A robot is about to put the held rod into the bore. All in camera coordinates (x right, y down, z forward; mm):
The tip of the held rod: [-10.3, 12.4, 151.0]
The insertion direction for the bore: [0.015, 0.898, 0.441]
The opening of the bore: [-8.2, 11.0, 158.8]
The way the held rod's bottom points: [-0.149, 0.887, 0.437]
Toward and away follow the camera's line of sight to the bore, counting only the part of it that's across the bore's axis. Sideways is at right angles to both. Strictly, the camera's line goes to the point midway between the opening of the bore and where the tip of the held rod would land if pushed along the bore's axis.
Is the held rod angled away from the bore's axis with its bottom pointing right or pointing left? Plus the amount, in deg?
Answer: left, 9.4 degrees
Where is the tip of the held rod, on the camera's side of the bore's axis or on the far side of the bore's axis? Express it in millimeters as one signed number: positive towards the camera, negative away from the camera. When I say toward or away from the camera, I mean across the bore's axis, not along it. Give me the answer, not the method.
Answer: 7
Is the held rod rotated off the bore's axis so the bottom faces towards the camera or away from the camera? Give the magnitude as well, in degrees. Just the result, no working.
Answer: away, 0.8 degrees
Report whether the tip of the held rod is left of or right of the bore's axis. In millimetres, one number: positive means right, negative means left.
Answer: -3
